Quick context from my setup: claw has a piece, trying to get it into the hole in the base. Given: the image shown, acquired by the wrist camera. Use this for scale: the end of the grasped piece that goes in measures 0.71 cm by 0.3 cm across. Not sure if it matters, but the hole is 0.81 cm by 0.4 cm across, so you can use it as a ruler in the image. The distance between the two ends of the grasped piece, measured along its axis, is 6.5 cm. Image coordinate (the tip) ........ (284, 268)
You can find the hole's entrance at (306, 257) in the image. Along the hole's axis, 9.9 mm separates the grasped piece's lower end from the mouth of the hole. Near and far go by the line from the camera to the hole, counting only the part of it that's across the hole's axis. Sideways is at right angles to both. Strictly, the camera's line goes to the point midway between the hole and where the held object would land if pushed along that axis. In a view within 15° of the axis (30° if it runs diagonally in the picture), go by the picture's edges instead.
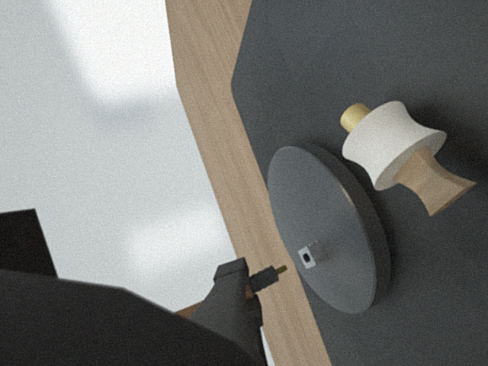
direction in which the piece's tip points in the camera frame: [0.89, -0.30, 0.34]
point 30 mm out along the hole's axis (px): (254, 281)
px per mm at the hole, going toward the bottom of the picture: 2.1
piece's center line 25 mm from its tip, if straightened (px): (242, 287)
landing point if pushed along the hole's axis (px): (300, 260)

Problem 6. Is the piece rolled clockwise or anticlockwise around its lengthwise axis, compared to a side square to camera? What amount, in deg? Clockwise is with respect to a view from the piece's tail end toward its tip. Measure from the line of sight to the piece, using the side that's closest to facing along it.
Can't tell exactly from this view: somewhere between 2° clockwise and 32° anticlockwise. A closer look or another angle would help.

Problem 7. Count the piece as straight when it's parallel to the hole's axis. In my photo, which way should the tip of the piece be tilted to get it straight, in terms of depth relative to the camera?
Toward the camera

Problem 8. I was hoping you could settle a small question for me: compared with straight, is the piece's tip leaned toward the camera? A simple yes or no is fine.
No

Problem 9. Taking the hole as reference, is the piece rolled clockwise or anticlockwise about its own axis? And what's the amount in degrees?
Hard to tell from this view: probably between 4° clockwise and 29° anticlockwise. A closer look or another angle would help.

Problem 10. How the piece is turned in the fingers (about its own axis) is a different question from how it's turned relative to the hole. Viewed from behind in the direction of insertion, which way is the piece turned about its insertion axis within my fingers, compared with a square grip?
Anticlockwise

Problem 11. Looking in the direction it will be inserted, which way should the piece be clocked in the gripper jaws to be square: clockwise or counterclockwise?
Clockwise

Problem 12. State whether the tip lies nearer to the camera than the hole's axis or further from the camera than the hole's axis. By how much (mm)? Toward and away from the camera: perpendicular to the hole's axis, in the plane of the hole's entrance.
10 mm further

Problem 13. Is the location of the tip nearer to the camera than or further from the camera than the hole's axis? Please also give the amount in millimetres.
10 mm further
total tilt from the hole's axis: 3°
